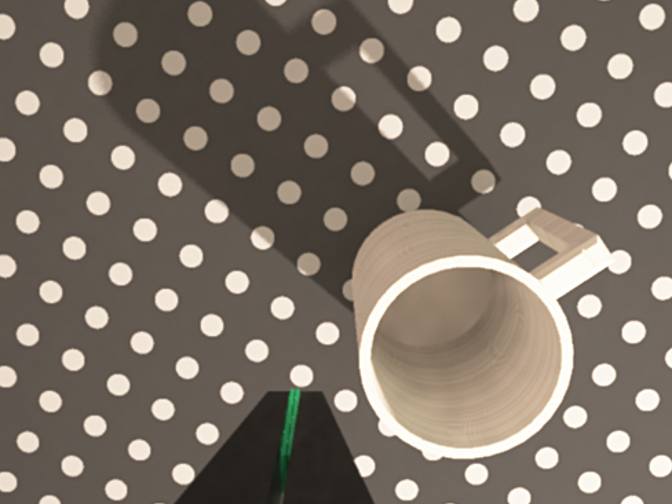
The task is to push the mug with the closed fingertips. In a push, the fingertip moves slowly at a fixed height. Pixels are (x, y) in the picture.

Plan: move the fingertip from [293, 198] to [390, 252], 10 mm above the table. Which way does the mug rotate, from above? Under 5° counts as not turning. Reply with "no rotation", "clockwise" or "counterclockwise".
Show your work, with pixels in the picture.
In the picture, it goes mostly right.
The center of mass is at [450, 300]. Projected to the push's height, it's at [437, 279].
The push's line passes through the center of mass.
Pushing right, through the center of mass, slides it with almost no turn.
Answer: no rotation
